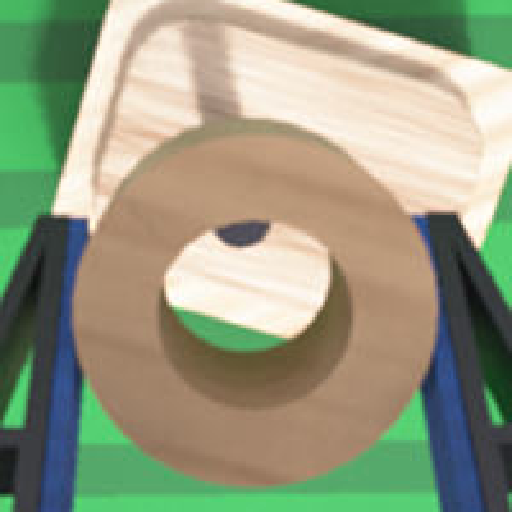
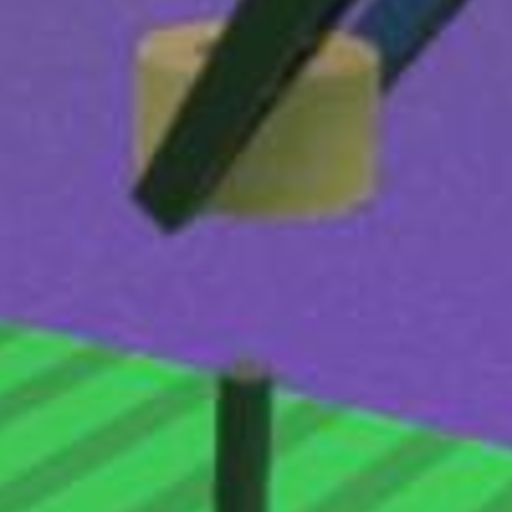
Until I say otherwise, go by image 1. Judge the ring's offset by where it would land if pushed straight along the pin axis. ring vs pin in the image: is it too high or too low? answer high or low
low
